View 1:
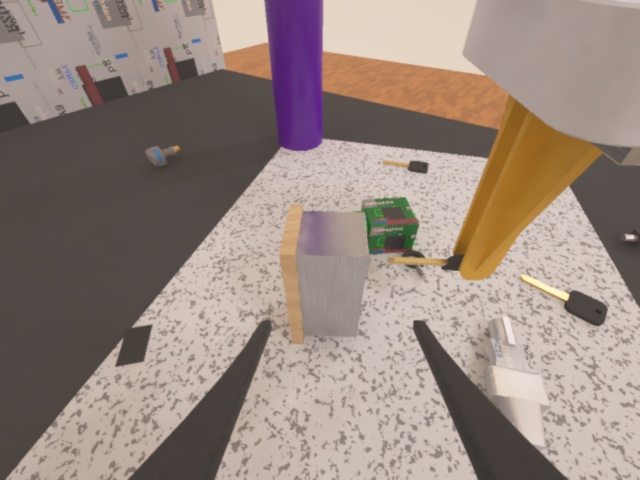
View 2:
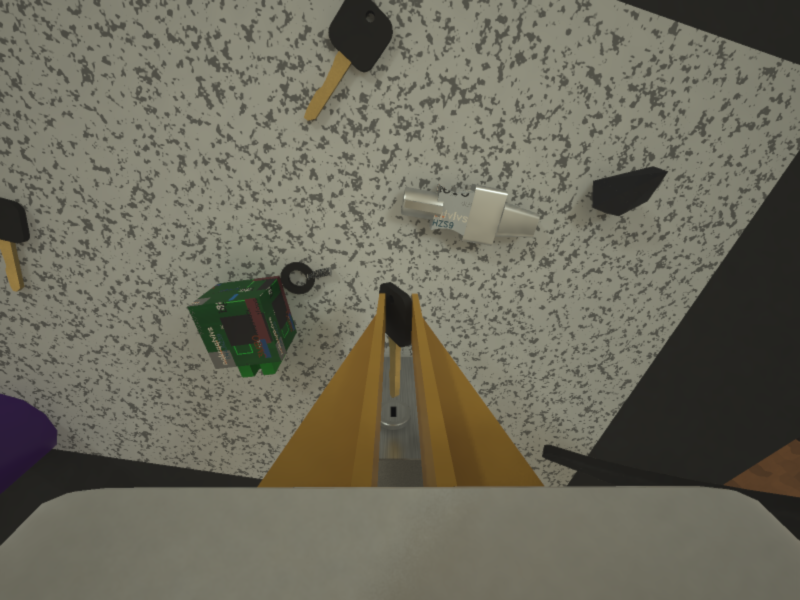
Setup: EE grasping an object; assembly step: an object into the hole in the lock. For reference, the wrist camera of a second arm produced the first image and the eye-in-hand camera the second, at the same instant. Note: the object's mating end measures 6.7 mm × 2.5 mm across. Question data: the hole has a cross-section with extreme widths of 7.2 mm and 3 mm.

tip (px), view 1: (387, 260)
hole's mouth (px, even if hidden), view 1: (367, 261)
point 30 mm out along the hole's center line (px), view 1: (420, 263)
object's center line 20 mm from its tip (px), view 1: (423, 261)
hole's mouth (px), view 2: (393, 411)
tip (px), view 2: (393, 395)
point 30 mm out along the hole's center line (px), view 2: (393, 360)
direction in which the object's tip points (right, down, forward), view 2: [-0.02, 0.91, 0.42]
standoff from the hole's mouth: 11 mm
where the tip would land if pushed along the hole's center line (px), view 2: (393, 414)
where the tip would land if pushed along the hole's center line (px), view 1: (367, 259)
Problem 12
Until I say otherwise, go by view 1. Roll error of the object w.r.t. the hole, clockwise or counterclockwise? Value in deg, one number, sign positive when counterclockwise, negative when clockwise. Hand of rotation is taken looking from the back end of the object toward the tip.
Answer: 28
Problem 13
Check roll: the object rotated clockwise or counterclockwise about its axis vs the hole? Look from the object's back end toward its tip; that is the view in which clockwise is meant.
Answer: counterclockwise
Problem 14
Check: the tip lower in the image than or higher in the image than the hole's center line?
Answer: higher
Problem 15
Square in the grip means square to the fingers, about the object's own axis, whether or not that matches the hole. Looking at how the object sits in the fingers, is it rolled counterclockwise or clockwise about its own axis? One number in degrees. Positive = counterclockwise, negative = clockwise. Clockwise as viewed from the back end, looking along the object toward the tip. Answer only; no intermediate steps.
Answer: 28
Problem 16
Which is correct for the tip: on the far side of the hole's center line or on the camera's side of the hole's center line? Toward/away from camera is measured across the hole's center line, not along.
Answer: camera's side
